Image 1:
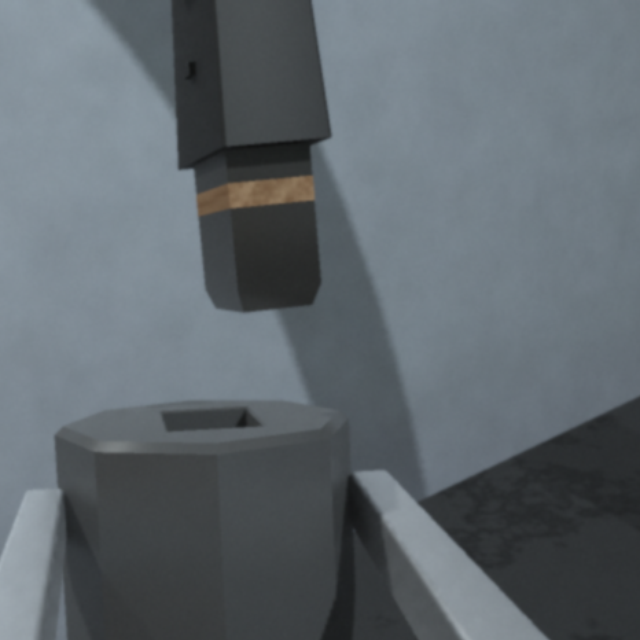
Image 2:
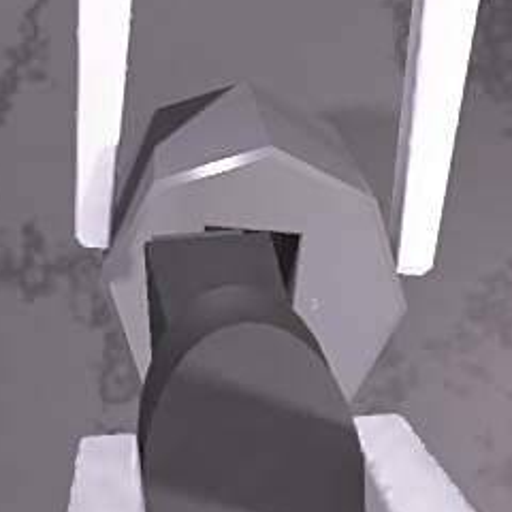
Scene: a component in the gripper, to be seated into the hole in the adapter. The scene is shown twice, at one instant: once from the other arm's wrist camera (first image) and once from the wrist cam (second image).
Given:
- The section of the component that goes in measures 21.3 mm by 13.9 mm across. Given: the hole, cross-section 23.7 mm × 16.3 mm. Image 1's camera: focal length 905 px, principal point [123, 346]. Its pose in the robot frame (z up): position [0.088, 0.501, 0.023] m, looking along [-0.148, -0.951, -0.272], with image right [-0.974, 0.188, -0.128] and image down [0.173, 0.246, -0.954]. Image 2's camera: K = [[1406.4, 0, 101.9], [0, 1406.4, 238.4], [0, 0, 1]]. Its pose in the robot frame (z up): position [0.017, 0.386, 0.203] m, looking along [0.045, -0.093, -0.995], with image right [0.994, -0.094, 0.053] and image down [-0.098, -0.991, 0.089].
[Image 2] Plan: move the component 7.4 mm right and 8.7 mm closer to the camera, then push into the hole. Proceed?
No. That move goes the wrong way. Swing the component's rear end 3.0° left, pivoting on its tip. Roll it 8.7° clockwise, as seen from its rear end. Shift the component 7.4 mm right and 8.7 mm farther from the camera. Then push it straight in.

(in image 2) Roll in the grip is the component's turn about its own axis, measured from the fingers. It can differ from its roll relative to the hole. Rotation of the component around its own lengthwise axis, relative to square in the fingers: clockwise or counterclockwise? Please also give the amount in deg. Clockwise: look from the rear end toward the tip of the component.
0.0°
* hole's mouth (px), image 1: [209, 418]
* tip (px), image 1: [261, 306]
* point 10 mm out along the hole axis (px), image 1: [206, 363]
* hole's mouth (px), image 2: [245, 296]
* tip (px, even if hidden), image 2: [198, 291]
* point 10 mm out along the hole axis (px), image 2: [248, 316]
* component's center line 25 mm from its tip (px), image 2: [212, 344]
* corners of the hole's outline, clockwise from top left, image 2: [204, 226], [300, 235], [284, 364], [191, 356]
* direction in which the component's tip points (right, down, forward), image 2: [-0.01, -0.26, 0.97]
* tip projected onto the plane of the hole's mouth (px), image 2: [195, 254]
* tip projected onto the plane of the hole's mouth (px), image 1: [266, 420]

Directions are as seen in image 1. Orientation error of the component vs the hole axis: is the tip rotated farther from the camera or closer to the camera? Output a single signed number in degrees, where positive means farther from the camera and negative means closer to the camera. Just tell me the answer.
1.8

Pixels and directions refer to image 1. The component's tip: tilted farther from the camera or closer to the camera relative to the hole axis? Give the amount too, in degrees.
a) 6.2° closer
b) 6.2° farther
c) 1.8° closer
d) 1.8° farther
d

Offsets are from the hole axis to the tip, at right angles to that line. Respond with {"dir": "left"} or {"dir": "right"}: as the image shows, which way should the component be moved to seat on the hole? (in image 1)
{"dir": "left"}

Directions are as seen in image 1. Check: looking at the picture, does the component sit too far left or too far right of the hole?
Too far right
